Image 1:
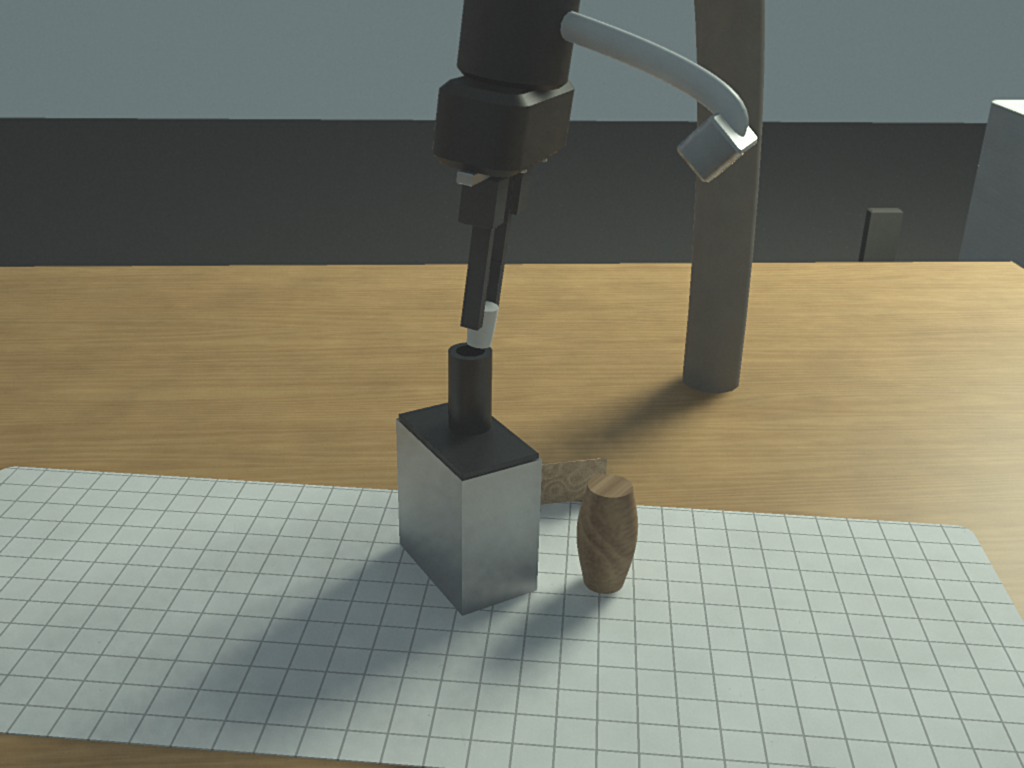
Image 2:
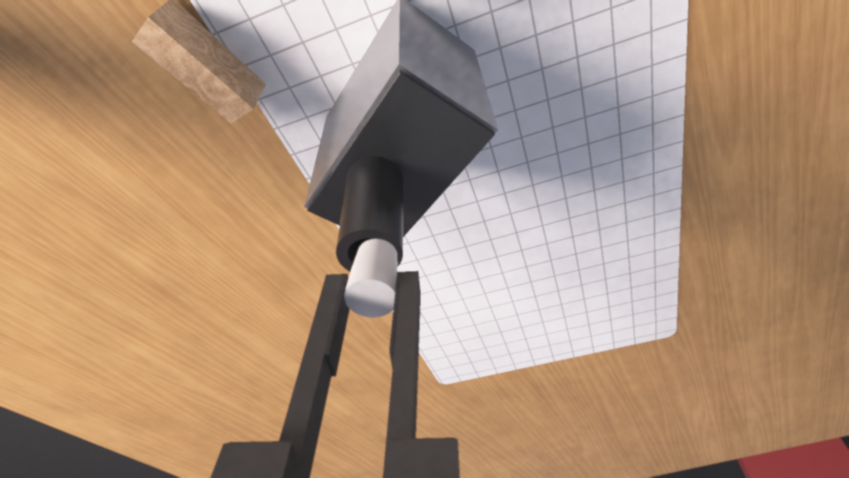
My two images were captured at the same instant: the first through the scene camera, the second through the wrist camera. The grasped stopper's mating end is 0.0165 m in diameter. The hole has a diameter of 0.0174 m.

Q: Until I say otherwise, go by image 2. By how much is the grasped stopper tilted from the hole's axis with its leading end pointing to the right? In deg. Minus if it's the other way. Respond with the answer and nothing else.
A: 4
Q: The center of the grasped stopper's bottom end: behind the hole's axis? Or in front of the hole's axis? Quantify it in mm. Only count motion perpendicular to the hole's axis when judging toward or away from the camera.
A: 8.0 mm in front
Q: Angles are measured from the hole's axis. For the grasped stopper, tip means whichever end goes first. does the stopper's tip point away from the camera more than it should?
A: yes
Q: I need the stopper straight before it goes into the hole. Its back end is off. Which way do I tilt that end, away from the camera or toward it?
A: Away from the camera.
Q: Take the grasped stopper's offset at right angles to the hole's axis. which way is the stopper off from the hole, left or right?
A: right
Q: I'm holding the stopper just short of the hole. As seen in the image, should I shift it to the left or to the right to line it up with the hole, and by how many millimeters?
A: To the left, 3.0 mm
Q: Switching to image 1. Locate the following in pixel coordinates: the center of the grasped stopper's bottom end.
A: (478, 343)
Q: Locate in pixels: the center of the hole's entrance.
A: (470, 350)
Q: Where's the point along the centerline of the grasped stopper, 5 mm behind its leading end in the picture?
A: (479, 335)
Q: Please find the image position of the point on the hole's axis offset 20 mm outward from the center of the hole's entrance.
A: (470, 319)
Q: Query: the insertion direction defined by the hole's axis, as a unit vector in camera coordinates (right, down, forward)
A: [-0.02, 0.90, 0.43]
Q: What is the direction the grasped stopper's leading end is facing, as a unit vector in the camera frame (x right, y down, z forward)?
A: [-0.14, 0.90, 0.42]
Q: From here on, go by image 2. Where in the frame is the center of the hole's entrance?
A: (369, 254)
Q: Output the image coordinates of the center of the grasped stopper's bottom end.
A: (377, 254)
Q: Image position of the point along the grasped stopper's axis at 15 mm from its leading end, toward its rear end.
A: (373, 282)
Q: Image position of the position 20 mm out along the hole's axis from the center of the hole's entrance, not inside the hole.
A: (366, 293)
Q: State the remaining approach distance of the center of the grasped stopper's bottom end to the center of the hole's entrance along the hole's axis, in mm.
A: 7.8 mm
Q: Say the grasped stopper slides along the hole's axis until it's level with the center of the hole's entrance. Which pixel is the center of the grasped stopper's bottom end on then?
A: (378, 240)
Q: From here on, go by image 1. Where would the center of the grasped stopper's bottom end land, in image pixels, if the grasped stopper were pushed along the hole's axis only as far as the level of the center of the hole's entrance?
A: (478, 355)
